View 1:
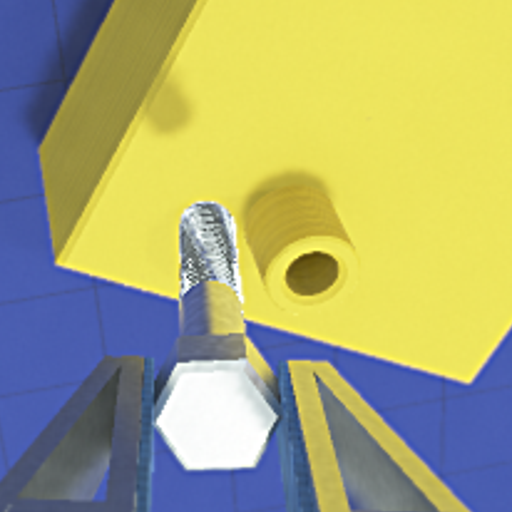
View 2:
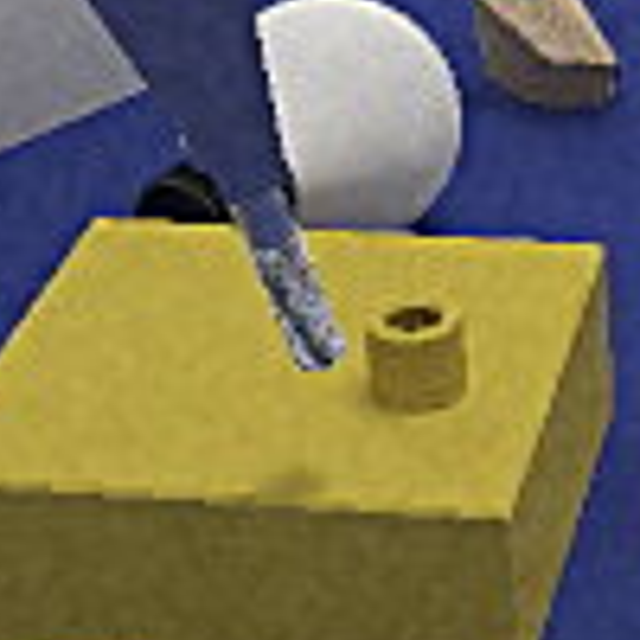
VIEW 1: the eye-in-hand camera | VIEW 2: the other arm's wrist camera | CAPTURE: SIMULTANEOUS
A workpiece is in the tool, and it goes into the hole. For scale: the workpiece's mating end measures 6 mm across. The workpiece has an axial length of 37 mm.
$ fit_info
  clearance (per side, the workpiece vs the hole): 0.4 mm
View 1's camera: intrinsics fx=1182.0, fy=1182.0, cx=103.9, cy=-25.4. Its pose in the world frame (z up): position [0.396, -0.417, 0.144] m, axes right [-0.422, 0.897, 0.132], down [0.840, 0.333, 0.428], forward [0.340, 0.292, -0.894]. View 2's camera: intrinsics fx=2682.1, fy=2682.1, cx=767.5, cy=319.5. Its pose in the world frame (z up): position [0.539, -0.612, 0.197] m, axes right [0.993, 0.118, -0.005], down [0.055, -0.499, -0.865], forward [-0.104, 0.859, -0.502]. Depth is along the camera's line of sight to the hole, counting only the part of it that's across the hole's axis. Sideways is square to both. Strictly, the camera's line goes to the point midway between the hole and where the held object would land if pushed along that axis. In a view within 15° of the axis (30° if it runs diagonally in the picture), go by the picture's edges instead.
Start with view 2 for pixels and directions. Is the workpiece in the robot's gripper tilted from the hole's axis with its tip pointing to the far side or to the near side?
far side
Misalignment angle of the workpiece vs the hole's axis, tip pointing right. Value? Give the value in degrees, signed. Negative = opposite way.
12
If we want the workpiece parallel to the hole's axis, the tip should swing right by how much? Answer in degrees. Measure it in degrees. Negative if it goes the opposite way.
-12
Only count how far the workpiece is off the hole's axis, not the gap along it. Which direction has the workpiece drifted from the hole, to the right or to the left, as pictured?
It has drifted to the left.
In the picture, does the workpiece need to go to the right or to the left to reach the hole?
It needs to go to the right.
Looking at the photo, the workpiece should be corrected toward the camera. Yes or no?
No
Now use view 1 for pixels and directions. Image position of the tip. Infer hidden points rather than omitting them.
(206, 224)
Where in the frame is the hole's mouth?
(314, 278)
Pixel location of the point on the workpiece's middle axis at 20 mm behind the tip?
(211, 313)
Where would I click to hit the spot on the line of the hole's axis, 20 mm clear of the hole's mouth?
(370, 404)
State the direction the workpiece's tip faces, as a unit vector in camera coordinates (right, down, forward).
[0.06, -0.21, 0.98]
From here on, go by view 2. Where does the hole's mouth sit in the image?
(412, 314)
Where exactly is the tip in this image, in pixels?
(320, 354)
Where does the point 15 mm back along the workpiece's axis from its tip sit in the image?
(281, 260)
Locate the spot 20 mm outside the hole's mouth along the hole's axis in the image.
(400, 164)
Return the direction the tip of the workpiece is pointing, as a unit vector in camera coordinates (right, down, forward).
[0.17, 0.69, 0.70]
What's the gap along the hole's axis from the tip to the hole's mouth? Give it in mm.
5.2 mm
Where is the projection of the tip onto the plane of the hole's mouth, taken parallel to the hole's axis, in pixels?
(324, 394)
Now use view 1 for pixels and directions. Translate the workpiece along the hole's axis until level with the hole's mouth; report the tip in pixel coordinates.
(196, 196)
